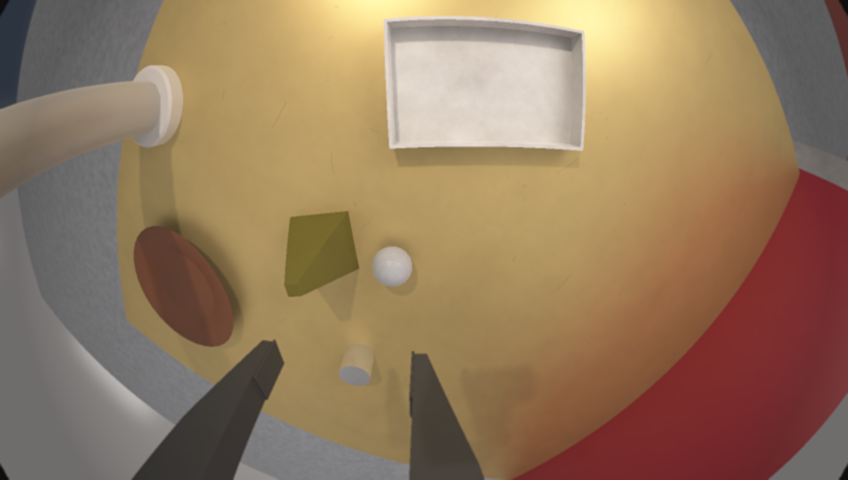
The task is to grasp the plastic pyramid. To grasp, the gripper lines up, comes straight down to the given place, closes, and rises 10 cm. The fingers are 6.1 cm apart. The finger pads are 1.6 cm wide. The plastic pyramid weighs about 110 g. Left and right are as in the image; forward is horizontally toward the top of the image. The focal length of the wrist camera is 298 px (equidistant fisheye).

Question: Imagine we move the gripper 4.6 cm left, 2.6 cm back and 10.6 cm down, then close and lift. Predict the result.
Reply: It's held firmly, and lifts cleanly.

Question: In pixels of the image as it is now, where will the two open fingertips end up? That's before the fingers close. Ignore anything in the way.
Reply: (288, 277) and (359, 281)
